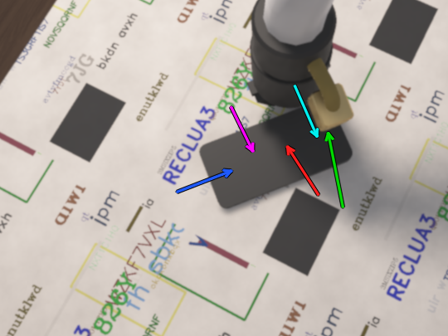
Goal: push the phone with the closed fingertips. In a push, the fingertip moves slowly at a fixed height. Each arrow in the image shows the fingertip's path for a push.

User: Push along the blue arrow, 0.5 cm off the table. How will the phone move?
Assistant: It slides along with almost no turn.
